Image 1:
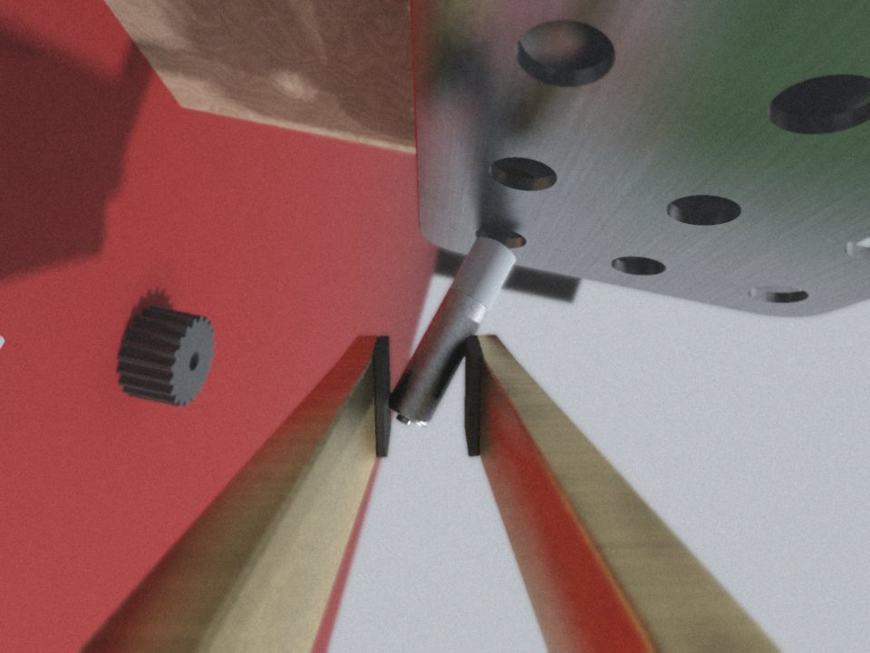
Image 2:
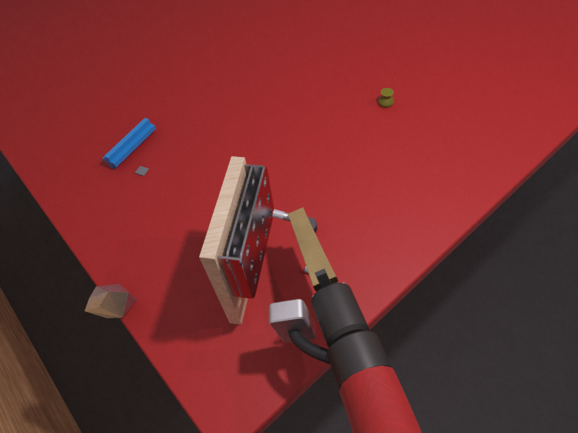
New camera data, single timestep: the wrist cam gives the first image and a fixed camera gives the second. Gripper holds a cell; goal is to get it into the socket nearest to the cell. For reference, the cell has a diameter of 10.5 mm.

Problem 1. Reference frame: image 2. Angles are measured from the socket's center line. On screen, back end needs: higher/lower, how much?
Higher, 10°
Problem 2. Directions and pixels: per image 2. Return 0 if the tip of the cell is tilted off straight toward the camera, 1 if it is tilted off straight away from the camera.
0
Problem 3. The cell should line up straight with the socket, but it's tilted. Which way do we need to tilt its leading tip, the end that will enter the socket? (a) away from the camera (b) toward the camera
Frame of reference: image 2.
a
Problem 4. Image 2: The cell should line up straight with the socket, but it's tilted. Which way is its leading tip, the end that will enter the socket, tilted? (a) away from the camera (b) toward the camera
b
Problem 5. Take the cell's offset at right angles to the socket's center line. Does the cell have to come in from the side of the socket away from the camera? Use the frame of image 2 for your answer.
Yes
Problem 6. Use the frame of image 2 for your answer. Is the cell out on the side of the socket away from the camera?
Yes
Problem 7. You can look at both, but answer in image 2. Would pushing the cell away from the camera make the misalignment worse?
Yes
